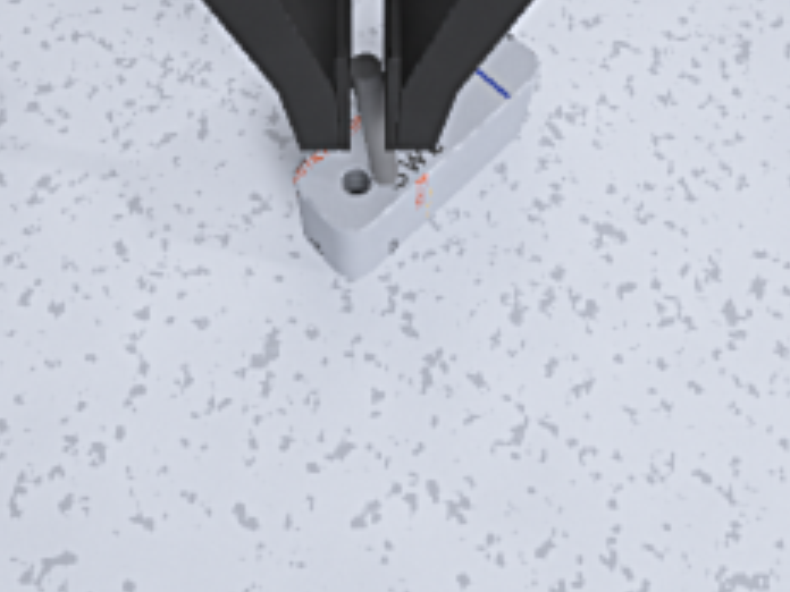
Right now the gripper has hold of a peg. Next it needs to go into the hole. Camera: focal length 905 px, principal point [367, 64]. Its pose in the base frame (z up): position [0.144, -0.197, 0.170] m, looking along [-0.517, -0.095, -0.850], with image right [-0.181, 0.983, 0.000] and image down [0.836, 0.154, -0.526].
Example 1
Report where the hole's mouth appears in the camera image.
[356, 180]
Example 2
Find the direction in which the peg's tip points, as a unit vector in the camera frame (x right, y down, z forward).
[0.10, 0.56, 0.82]
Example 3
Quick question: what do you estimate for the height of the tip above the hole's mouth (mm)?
2.3 mm
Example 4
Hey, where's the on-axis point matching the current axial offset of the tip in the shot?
[356, 174]
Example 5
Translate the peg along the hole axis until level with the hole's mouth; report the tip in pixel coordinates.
[385, 179]
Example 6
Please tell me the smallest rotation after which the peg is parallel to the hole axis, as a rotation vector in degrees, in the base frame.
[-6, 1, 0]
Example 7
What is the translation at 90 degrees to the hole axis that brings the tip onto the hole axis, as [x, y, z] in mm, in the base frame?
[1.1, -5.0, 0.0]
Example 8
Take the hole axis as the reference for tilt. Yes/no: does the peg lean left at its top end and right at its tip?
yes
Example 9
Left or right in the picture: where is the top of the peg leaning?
Left
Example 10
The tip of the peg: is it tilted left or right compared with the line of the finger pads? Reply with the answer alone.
Right
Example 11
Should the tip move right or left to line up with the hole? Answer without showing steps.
Left
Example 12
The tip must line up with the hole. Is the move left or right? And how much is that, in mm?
Left, 5.1 mm
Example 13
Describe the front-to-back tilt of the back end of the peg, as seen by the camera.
Leaning away from the camera
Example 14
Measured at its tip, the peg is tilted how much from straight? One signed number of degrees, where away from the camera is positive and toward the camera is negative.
-2°
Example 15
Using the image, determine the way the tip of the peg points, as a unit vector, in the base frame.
[0.02, 0.11, -0.99]
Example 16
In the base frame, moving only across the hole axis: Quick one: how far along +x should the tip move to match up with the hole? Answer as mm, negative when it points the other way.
1.1
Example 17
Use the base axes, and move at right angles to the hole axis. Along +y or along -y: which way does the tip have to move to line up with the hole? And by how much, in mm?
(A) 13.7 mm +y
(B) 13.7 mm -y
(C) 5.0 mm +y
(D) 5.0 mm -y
D
